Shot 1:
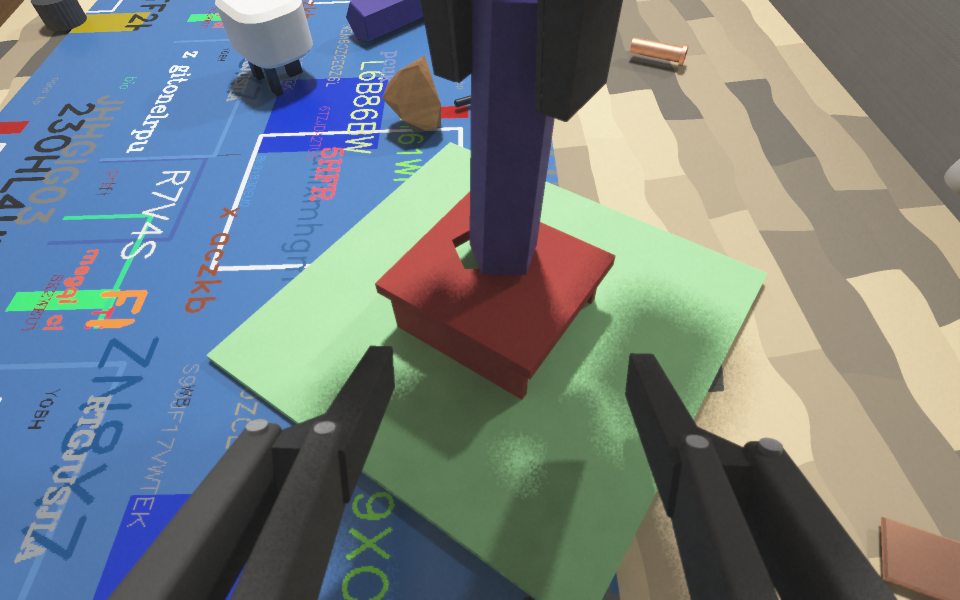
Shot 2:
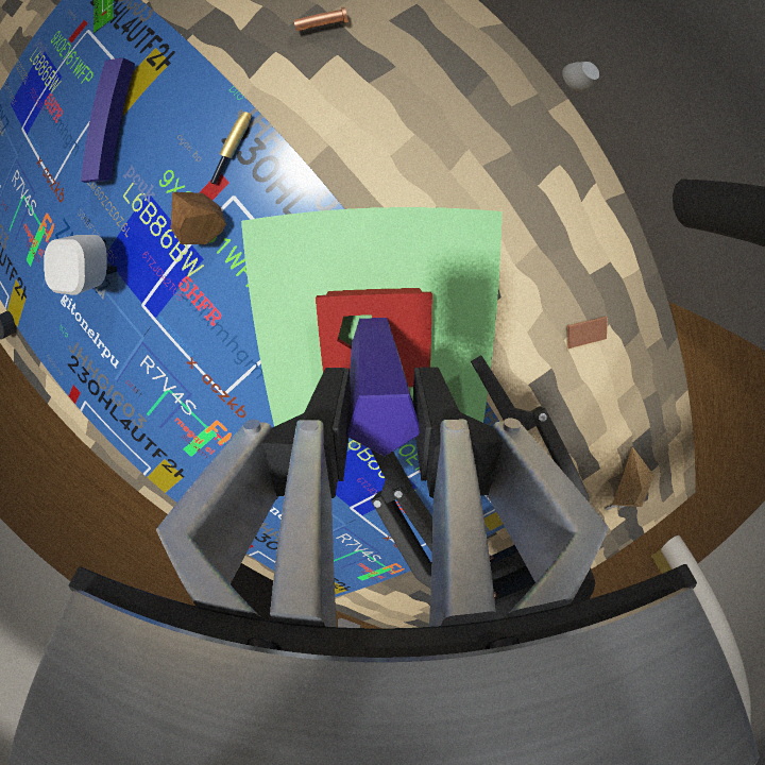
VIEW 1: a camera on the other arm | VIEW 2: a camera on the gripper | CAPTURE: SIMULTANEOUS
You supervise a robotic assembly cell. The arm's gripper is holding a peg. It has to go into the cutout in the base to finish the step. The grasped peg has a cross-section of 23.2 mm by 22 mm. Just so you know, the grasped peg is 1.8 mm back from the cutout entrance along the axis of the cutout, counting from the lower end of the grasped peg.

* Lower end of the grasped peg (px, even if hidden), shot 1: x=503, y=254
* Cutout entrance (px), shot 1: x=485, y=246
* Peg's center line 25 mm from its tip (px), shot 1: x=507, y=198
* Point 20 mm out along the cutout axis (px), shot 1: x=483, y=203
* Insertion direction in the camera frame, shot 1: [0.03, 0.62, 0.79]
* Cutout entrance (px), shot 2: x=358, y=333
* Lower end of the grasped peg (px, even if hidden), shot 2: x=373, y=335
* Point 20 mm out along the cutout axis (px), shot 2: x=356, y=346
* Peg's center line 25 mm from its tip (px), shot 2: x=375, y=351
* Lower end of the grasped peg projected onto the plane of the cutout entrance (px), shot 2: x=373, y=334
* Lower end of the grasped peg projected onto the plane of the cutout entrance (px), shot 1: x=503, y=257
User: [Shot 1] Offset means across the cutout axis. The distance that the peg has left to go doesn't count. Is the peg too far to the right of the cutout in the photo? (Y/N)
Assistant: Y
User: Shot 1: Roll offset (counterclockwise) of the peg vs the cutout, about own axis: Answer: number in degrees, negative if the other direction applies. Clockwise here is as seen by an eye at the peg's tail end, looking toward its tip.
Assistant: -1.4
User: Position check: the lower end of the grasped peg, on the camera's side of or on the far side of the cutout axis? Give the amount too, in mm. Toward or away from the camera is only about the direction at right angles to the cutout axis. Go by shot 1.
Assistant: 5.3 mm to the camera's side
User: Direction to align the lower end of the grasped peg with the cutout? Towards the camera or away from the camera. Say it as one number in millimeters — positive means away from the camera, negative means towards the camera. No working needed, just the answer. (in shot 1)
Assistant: 5.3
